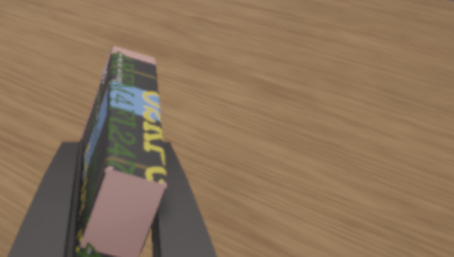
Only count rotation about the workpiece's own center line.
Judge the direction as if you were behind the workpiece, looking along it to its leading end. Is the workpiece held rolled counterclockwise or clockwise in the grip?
clockwise

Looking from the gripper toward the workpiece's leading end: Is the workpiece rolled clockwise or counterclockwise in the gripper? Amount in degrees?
clockwise, 18 degrees
